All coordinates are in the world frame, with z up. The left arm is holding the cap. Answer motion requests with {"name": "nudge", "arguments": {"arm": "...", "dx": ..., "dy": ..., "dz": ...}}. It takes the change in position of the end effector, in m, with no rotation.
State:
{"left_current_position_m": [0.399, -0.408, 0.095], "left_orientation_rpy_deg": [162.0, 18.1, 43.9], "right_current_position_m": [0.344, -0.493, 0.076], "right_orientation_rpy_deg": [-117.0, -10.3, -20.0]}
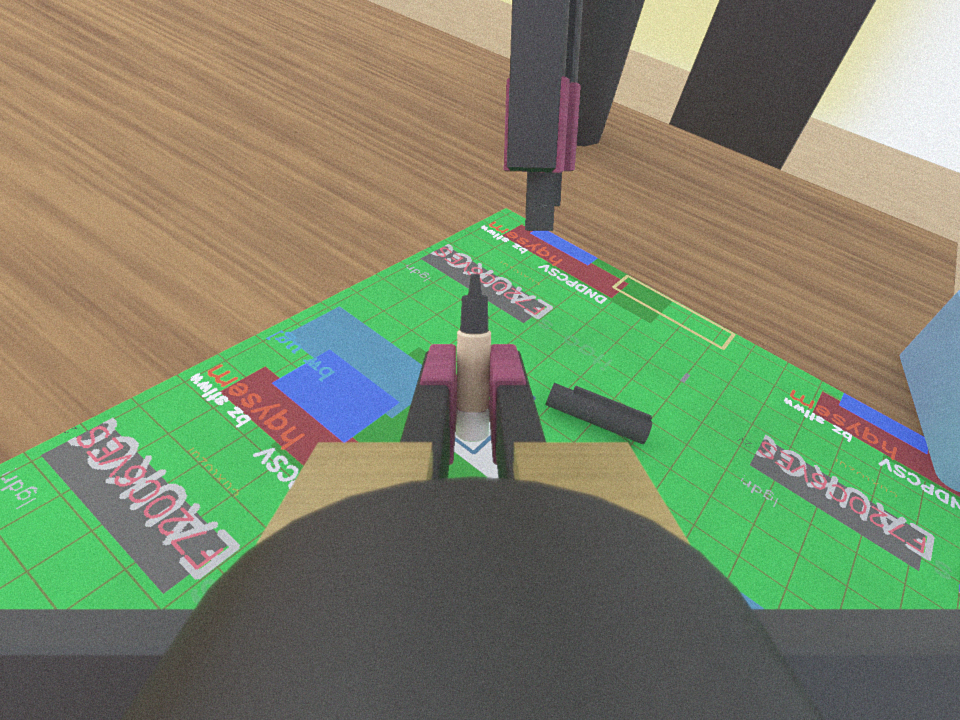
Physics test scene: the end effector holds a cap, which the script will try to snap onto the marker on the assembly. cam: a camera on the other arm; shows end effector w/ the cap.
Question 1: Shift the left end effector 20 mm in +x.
{"name": "nudge", "arguments": {"arm": "left", "dx": 0.020, "dy": 0.000, "dz": 0.000}}
